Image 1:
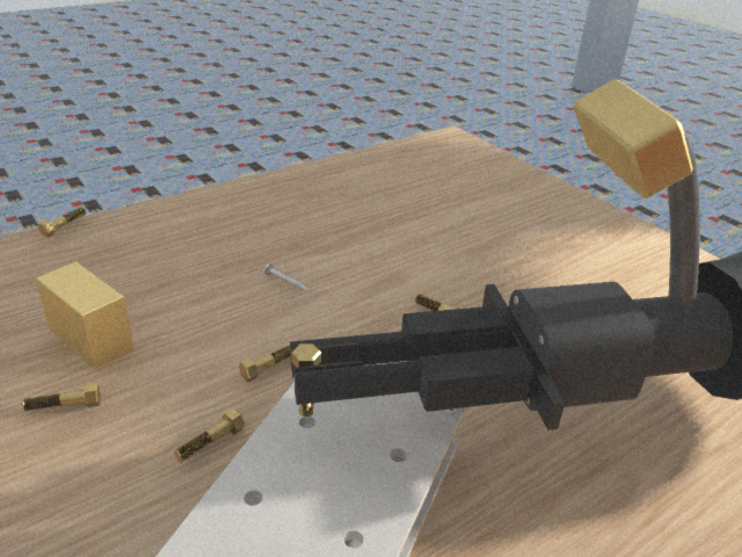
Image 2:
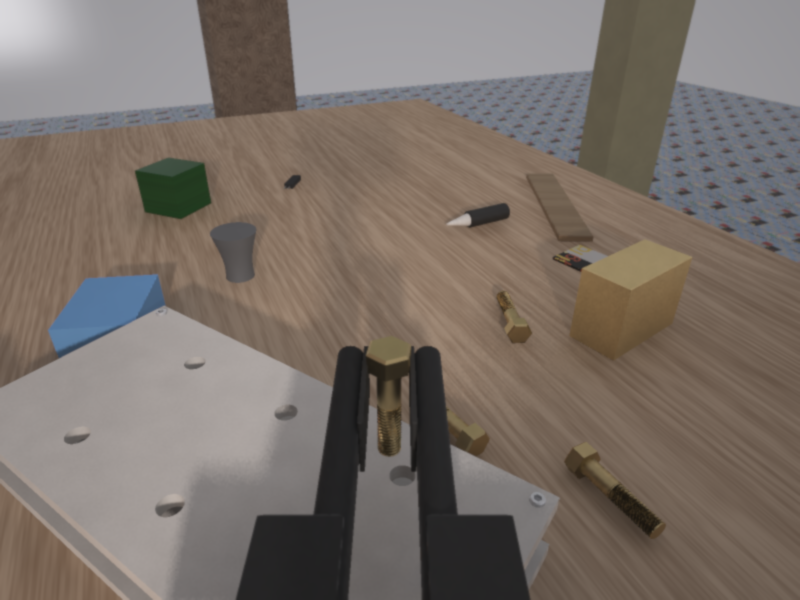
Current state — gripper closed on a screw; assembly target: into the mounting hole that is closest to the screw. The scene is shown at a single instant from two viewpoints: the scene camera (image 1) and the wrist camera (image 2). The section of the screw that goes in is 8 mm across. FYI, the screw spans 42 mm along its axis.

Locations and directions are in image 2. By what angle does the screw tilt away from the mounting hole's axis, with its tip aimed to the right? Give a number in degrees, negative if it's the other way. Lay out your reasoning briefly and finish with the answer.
Tip at [389, 448]
30 mm back along its center line: [389, 378]
If it were straight, that would be at [388, 378]
The difference has a component of 0.3 px to the right
At about 3.27 px/mm, that's 0.3 / 3.27 = 0.1 mm
Its top leans asin(0.1 / 30) = 0° that way
Final answer: 0
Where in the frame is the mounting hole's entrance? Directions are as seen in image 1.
[307, 422]
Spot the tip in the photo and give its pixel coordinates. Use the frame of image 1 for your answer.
[306, 412]
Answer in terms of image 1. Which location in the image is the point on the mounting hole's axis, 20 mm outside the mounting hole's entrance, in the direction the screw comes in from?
[306, 395]
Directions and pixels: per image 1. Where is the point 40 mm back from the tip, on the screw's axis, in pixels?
[306, 353]
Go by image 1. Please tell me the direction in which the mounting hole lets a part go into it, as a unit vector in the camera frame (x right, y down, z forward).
[-0.04, 0.83, 0.56]
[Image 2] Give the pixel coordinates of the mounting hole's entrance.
[402, 475]
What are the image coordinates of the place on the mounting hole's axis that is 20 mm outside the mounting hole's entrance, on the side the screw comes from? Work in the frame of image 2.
[402, 432]
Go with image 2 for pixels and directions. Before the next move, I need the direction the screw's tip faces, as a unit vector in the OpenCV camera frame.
[-0.01, 0.85, 0.52]
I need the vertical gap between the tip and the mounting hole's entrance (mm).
12.0 mm
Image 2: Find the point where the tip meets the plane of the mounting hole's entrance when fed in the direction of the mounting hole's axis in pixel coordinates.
[389, 473]
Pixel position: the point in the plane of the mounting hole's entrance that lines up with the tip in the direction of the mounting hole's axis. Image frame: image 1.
[306, 428]
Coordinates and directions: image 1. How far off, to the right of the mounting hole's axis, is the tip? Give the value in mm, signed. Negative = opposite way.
-0.4
